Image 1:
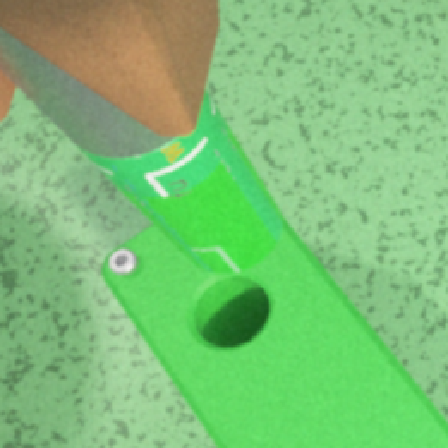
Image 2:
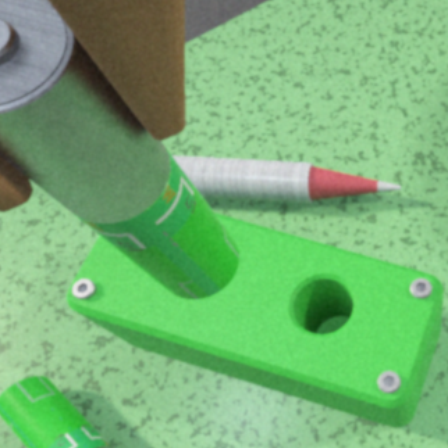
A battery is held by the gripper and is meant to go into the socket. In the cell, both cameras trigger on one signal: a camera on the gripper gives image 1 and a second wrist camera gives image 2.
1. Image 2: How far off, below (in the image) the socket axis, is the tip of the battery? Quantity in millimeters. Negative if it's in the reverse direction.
+7

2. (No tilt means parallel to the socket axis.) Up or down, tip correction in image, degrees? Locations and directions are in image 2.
Down 2°
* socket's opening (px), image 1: (230, 309)
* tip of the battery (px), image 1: (232, 229)
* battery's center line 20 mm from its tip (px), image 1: (169, 149)
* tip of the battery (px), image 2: (199, 262)
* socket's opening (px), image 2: (322, 304)
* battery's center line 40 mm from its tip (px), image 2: (60, 117)
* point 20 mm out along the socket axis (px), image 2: (306, 270)
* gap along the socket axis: 40 mm
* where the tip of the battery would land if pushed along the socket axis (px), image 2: (261, 332)
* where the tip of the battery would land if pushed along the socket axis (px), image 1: (311, 318)
